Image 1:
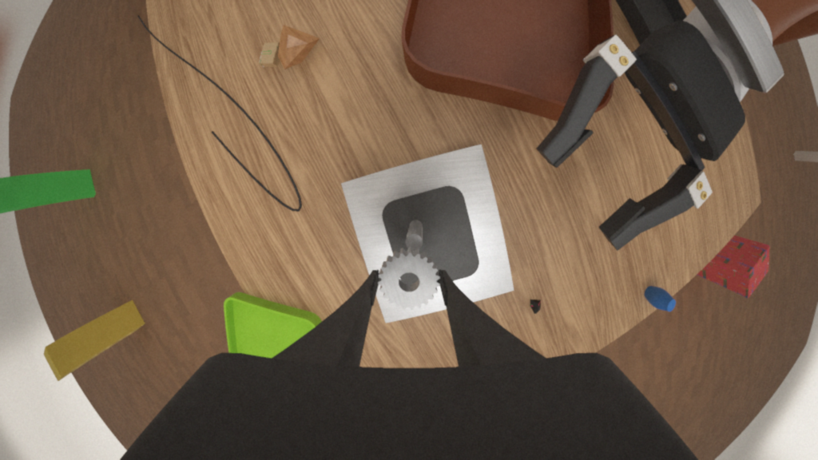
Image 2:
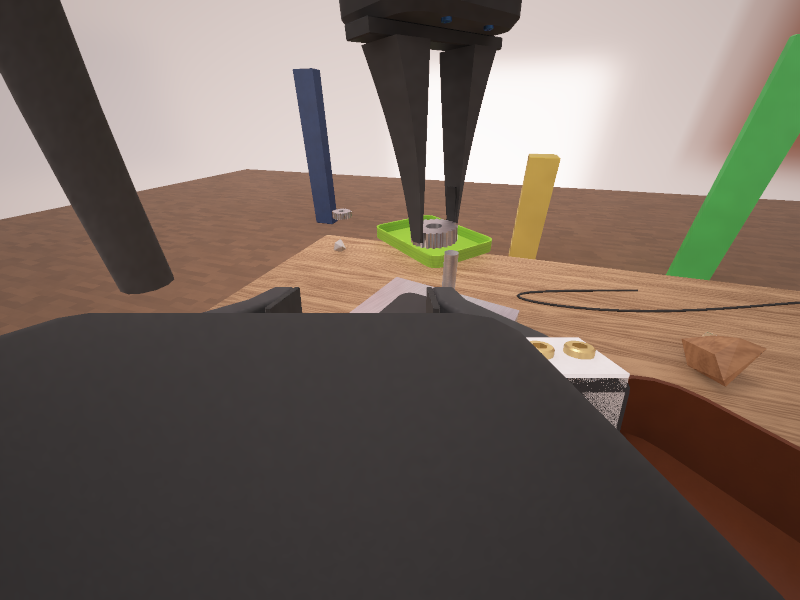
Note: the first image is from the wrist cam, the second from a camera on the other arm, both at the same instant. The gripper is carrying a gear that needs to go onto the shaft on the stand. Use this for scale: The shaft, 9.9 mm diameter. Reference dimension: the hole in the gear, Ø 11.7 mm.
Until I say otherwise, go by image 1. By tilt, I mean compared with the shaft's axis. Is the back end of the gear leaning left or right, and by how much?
Right, 3°

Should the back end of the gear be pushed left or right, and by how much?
Left, 3°

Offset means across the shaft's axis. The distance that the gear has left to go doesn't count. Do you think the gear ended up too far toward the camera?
No

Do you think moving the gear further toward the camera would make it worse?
No
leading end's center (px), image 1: (409, 275)
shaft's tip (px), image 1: (413, 242)
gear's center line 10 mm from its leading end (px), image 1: (409, 281)
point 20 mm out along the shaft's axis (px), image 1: (412, 250)
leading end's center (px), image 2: (433, 240)
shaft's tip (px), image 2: (451, 252)
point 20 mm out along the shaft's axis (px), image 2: (454, 224)
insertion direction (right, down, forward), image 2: [0.00, 0.85, 0.53]
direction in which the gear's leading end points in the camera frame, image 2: [0.06, 0.84, 0.54]
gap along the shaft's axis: 3 mm
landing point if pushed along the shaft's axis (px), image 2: (433, 244)
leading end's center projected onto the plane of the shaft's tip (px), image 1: (409, 273)

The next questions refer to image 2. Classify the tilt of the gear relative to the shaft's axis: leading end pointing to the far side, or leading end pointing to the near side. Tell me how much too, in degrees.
far side, 1°

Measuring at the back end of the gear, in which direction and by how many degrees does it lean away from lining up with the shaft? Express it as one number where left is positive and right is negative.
+3°
